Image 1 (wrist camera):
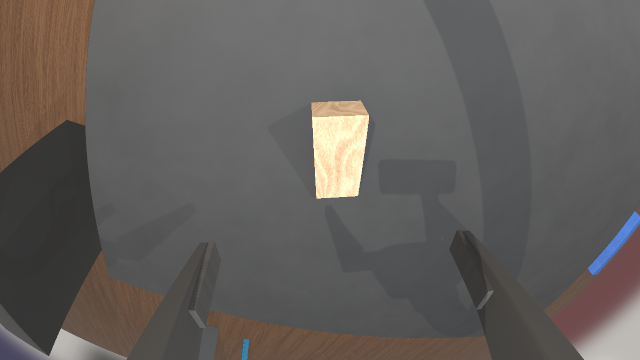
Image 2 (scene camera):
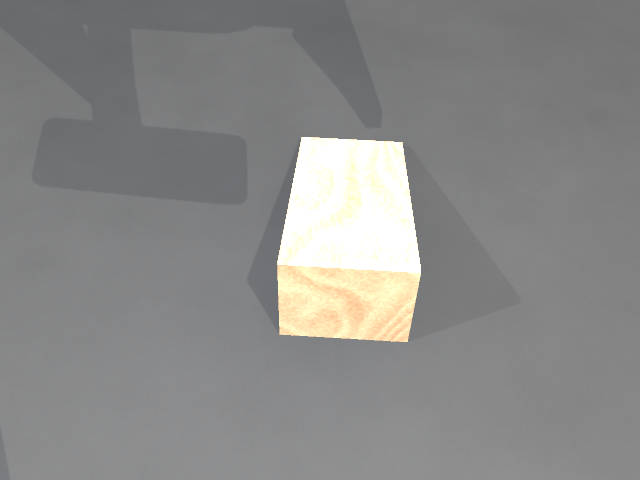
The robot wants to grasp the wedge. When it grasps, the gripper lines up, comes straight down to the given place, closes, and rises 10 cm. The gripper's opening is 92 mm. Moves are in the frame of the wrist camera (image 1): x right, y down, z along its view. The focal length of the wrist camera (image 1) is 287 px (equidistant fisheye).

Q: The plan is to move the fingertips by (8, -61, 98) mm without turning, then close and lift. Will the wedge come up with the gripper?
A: No

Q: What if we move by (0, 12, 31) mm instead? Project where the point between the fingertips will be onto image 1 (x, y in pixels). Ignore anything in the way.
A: (335, 258)

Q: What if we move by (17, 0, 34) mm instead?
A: (370, 231)
